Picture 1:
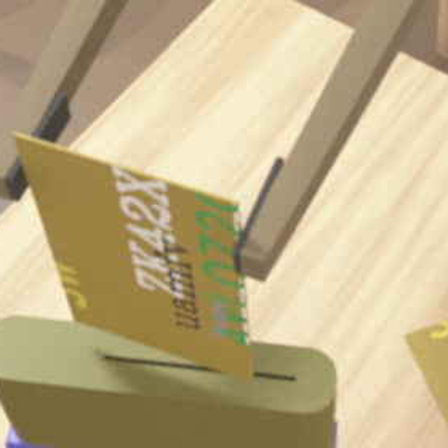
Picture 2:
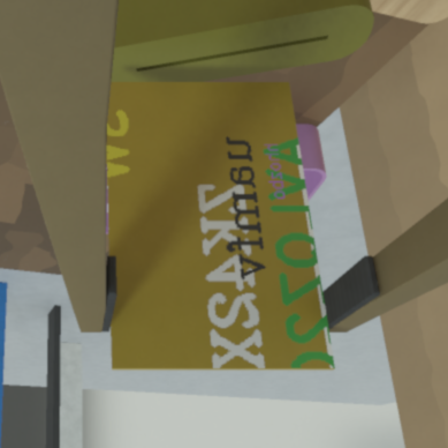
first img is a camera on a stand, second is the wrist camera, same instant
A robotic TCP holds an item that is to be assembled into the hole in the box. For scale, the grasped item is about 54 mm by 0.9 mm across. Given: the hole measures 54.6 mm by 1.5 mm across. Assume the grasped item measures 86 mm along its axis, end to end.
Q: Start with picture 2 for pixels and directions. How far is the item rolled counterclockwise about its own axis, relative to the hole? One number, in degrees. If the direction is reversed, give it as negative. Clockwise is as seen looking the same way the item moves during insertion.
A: -13

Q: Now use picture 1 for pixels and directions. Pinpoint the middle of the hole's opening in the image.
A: [199, 368]

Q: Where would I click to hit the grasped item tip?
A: [161, 349]

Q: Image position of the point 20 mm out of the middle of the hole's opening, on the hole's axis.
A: [193, 334]

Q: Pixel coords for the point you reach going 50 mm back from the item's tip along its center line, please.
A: [141, 254]

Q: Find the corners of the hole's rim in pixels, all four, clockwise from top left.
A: [107, 355], [293, 376], [292, 381], [106, 360]

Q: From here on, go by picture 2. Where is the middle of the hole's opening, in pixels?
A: [228, 54]

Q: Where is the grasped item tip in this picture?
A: [196, 82]

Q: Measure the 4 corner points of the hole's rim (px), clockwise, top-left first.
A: [139, 67], [325, 35], [324, 39], [139, 71]

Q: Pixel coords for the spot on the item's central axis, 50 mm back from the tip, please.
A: [210, 235]

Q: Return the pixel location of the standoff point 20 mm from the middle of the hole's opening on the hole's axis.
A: [235, 110]

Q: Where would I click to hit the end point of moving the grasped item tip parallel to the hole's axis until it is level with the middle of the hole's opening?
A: [194, 59]

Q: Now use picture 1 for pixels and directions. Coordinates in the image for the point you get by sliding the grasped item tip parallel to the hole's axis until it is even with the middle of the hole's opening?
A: [164, 363]

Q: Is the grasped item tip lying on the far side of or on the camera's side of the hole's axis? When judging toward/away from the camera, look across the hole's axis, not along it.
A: Far side
